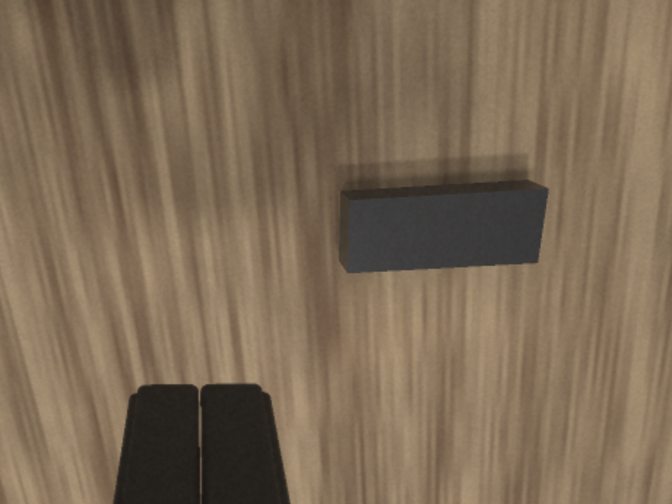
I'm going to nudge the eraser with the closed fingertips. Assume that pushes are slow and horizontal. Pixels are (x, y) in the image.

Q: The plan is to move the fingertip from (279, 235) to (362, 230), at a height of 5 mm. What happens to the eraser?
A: It slides along with almost no turn.
